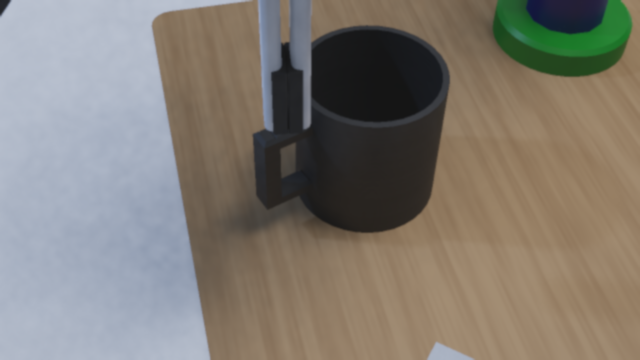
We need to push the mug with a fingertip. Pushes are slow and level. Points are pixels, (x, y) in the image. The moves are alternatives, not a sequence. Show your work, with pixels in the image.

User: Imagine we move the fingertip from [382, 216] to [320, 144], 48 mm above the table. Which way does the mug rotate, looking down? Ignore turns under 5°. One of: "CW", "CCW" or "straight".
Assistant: Center of mass: [358, 142]
Looking along the push, its line passes 26 mm left of the center of mass.
Pushing on the left turns it clockwise.
Answer: CW

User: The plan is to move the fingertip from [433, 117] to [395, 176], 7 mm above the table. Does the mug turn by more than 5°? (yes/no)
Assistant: Center of mass: [358, 142]
Looking along the push, its line passes 20 mm left of the center of mass.
Pushing on the left turns it clockwise.
Answer: yes

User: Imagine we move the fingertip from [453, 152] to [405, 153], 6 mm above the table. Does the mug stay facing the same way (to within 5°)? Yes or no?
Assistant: Center of mass: [358, 142]
Looking along the push, its line passes 18 mm right of the center of mass.
Pushing on the right turns it counterclockwise.
Answer: No

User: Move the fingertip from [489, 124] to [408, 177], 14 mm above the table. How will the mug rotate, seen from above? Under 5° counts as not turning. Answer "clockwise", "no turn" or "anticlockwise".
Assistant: Center of mass: [358, 142]
Looking along the push, its line passes 25 mm left of the center of mass.
Pushing on the left turns it clockwise.
Answer: clockwise

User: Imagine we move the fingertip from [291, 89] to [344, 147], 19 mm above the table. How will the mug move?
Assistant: Center of mass: [358, 142]
The line of the push goes through the center of mass.
That leaves almost no lever to turn it.
Answer: It slides along with almost no turn.
